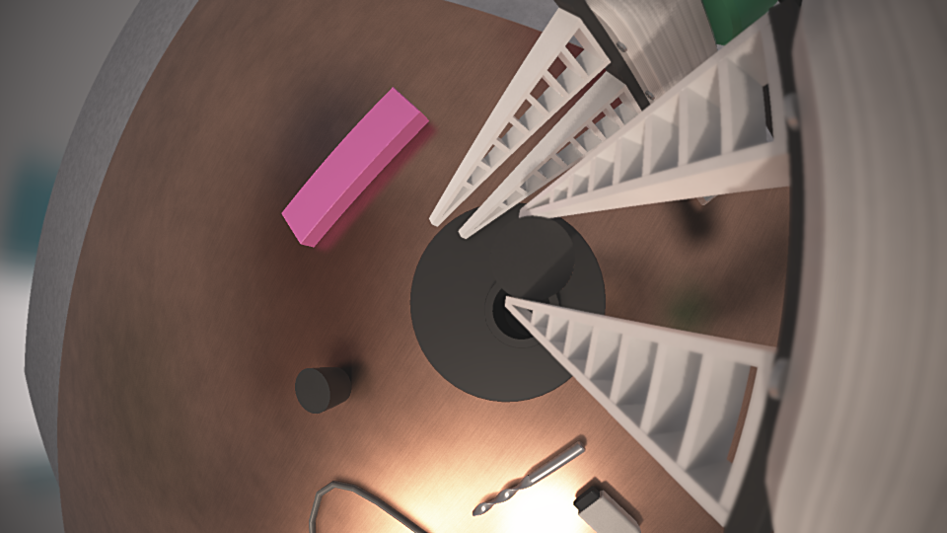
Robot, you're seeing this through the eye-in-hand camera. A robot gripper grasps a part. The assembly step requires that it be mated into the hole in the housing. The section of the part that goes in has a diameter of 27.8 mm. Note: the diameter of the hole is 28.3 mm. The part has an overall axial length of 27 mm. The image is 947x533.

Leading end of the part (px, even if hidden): (542,264)
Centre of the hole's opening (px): (521,309)
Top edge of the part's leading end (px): (541,233)
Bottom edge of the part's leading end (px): (542,295)
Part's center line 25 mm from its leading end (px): (532,258)
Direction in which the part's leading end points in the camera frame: [0.29, 0.10, 0.95]
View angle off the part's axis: 9°
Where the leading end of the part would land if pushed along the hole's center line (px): (549,270)
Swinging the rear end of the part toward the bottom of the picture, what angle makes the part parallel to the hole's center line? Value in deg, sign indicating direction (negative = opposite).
-1
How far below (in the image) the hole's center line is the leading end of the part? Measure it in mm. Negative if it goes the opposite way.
-18
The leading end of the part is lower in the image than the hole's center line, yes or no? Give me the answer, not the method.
No
